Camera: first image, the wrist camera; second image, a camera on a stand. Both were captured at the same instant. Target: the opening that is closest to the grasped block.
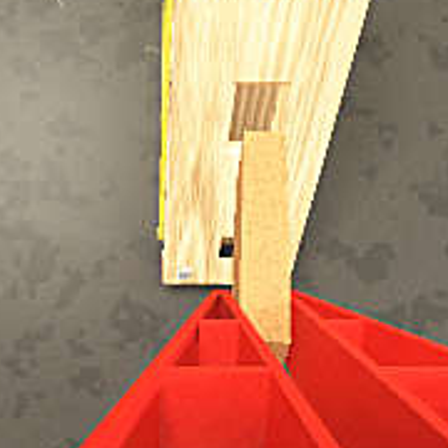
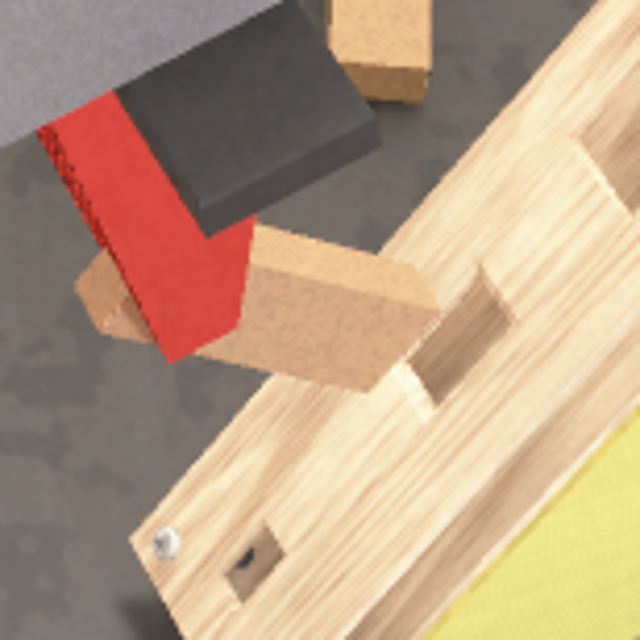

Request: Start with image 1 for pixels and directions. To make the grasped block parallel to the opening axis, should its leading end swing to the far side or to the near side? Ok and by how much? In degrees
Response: Near side, 1°
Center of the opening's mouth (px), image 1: (253, 119)
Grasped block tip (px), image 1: (259, 160)
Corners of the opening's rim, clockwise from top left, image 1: (236, 87), (281, 88), (269, 148), (227, 148)
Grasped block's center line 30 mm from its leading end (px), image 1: (258, 281)
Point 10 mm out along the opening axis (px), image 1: (256, 154)
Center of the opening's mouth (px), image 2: (450, 341)
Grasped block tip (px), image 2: (392, 330)
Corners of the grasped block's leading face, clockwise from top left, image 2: (415, 265), (443, 311), (368, 394), (342, 348)
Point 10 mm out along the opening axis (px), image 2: (400, 333)
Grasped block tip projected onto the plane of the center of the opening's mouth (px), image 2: (455, 340)
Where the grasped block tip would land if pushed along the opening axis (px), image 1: (256, 117)
